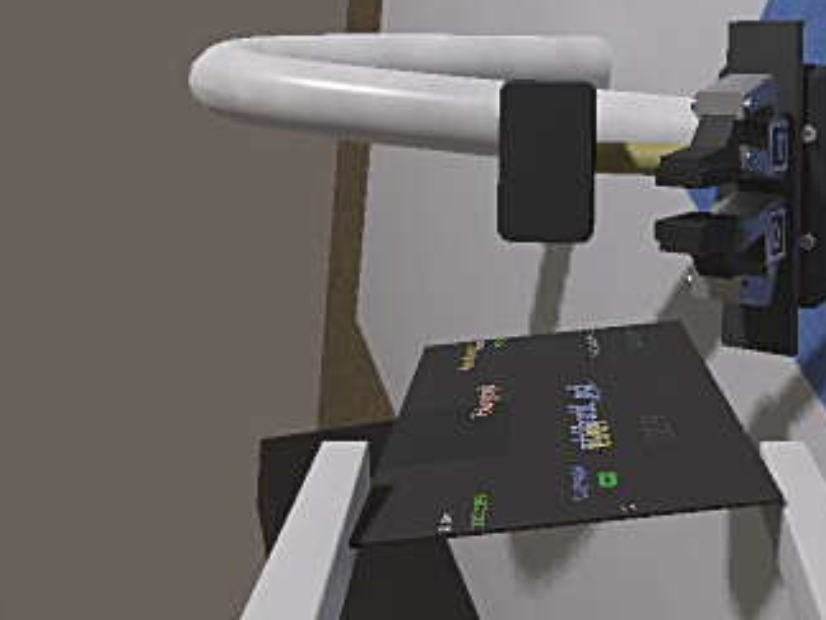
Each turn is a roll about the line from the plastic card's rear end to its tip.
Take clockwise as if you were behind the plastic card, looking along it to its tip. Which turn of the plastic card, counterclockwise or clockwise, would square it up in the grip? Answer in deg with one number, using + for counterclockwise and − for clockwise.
-6
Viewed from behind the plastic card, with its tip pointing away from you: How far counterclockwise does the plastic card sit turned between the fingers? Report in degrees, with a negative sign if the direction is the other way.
6
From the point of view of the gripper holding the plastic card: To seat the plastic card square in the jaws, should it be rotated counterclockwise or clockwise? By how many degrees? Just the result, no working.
clockwise, 6°
